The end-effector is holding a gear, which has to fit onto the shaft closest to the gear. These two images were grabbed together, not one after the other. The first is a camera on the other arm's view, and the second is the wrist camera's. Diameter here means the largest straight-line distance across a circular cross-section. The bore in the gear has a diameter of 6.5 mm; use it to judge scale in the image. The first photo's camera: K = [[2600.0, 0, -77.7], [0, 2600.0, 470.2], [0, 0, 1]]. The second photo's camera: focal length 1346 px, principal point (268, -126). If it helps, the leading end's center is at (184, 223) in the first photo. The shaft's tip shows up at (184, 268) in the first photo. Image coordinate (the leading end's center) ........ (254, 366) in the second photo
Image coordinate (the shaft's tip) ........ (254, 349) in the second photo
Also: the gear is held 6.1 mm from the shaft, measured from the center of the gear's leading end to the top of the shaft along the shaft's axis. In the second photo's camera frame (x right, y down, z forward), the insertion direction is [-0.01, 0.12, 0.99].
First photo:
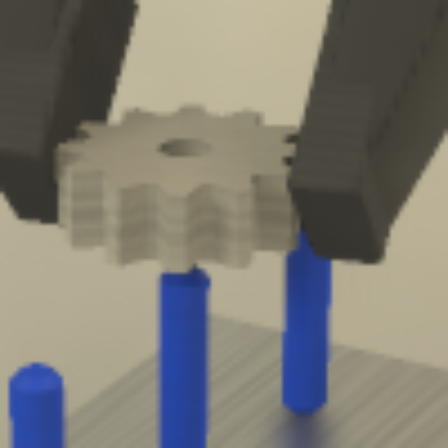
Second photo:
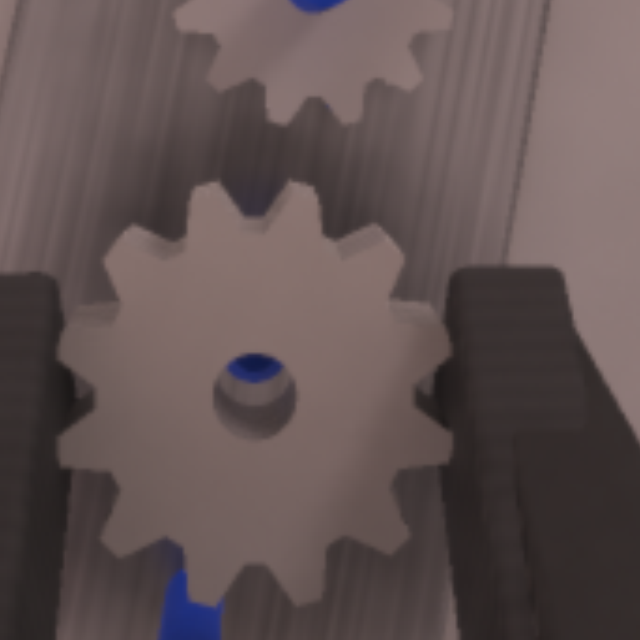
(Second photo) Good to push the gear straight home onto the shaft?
Yes. It's lined up and straight, so push it straight on.
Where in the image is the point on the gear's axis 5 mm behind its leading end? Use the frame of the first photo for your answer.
(185, 185)
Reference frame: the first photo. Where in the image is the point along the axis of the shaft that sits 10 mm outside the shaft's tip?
(185, 193)
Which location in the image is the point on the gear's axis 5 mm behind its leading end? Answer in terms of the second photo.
(254, 381)
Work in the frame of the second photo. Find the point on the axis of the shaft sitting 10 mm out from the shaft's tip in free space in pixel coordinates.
(254, 377)
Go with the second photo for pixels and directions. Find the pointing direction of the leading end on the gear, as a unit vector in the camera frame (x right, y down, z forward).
[-0.01, 0.12, 0.99]
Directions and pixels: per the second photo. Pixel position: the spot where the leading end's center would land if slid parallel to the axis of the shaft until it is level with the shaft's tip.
(254, 349)
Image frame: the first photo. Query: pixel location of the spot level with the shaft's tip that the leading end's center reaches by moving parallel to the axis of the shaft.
(184, 268)
